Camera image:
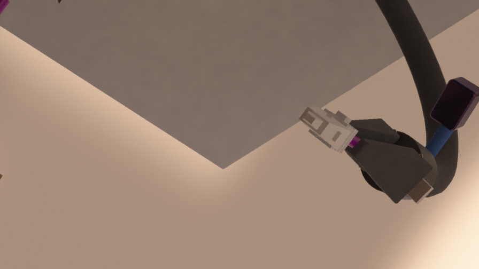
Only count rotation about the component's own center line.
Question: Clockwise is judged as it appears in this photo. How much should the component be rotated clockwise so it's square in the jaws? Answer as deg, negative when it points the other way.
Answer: 8
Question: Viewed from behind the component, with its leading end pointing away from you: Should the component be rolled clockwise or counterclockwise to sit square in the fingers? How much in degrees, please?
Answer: 8° counterclockwise
